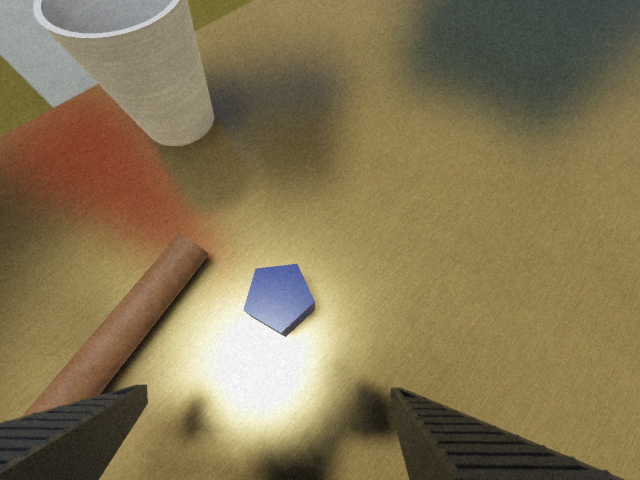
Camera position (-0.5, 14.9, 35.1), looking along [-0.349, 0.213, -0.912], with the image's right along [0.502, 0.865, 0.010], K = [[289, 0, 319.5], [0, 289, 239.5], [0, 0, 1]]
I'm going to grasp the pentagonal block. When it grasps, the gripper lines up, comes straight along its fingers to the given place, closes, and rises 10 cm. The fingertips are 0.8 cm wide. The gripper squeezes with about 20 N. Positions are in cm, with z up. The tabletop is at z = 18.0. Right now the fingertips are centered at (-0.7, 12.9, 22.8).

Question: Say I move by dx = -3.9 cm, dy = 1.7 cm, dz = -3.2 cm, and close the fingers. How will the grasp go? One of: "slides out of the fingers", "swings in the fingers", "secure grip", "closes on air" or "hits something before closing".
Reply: secure grip

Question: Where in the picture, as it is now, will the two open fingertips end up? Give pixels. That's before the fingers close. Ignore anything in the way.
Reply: (189, 300) and (358, 302)
